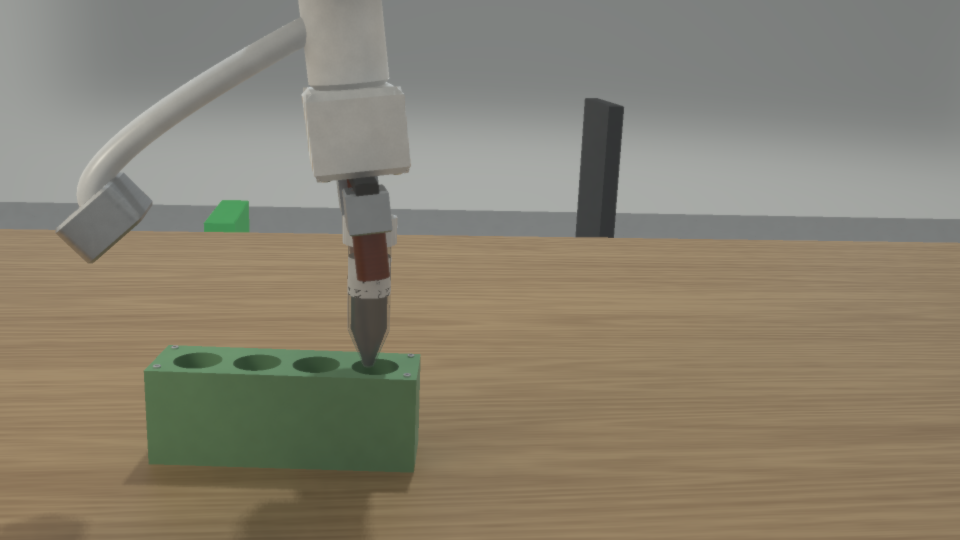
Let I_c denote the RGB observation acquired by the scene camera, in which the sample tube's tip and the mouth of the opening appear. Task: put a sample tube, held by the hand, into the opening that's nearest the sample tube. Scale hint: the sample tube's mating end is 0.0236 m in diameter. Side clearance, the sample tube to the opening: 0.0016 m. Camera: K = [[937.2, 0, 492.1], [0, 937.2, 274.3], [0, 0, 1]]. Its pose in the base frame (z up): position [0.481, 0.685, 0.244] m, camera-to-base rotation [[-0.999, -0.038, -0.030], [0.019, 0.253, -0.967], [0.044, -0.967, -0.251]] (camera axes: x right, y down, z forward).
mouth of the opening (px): (375, 366)
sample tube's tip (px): (368, 365)
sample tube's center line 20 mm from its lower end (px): (368, 331)
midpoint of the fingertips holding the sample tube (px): (369, 268)
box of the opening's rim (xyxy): [351, 358, 398, 375]
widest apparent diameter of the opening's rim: 47 px
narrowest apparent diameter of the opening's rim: 16 px
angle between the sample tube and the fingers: 7°
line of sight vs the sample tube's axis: 71°
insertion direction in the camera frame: [-0.04, 0.97, 0.25]
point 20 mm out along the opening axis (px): (375, 333)
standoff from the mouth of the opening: 2 mm
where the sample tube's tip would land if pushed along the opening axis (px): (368, 369)

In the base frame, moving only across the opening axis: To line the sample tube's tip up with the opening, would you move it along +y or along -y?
-y

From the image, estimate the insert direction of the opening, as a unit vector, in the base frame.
[0.00, 0.00, -1.00]

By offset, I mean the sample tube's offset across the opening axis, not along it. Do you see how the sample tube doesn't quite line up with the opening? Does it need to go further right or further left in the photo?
It needs to go further right.

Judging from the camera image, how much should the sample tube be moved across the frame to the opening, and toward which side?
4 mm toward the right

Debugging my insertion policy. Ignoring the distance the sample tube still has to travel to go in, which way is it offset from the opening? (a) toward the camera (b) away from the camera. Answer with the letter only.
a

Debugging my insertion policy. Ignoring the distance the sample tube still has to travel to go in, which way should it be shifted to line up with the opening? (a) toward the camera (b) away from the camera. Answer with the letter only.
b

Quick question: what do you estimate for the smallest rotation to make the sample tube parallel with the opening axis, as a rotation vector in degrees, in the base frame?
[-1, 0, 0]

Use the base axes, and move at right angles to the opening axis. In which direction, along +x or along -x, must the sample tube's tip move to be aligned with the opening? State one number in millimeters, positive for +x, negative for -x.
-3
